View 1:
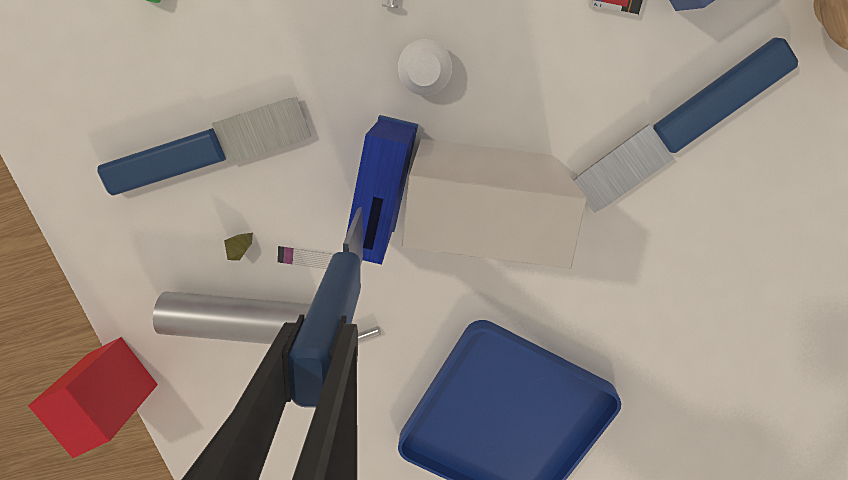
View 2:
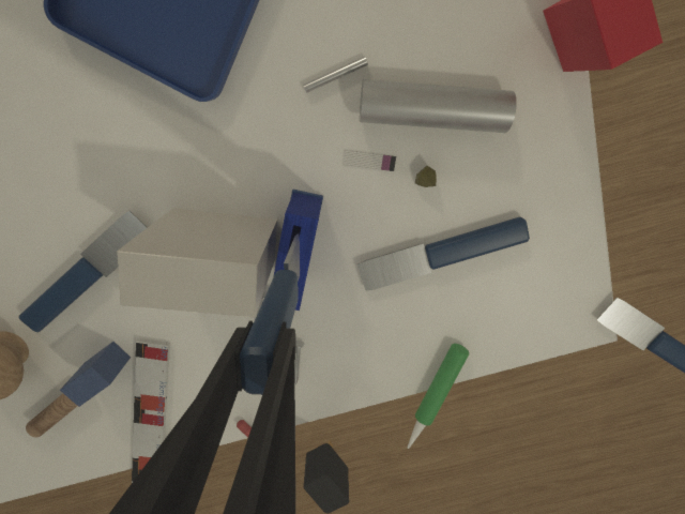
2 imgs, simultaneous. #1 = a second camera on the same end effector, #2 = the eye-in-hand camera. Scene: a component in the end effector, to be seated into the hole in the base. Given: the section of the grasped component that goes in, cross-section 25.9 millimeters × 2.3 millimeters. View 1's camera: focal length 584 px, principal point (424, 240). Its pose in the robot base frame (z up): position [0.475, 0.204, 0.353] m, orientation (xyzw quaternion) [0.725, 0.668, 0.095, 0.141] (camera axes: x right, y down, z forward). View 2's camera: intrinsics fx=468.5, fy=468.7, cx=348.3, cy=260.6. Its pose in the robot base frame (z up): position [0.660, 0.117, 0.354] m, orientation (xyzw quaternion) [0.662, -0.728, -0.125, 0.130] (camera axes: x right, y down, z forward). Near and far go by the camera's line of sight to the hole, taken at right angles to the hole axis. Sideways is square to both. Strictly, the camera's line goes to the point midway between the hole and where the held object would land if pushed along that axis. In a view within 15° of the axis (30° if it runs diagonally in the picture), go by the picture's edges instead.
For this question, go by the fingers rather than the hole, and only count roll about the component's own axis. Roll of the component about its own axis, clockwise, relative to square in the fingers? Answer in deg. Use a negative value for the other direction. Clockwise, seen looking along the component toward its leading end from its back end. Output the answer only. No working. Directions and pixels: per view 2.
0
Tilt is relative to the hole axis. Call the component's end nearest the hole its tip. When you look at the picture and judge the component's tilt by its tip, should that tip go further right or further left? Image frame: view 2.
The tip should go further left.
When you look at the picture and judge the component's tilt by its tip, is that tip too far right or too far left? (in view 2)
The tip is too far right.
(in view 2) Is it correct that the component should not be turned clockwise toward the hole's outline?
No
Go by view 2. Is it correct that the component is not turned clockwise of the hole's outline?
Yes
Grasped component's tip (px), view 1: (361, 229)
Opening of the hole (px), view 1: (372, 223)
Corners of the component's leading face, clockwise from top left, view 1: (360, 206), (362, 206), (363, 252), (360, 252)
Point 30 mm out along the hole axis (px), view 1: (364, 243)
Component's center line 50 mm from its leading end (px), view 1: (348, 268)
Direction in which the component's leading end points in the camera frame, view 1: [0.01, -0.34, 0.94]
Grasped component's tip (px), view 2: (298, 252)
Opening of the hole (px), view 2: (293, 246)
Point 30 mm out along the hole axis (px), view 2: (288, 263)
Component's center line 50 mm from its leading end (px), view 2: (287, 283)
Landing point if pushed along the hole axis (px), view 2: (299, 246)
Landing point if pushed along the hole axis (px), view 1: (364, 223)
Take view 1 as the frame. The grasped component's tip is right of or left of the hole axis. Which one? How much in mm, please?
Left, 3.9 mm
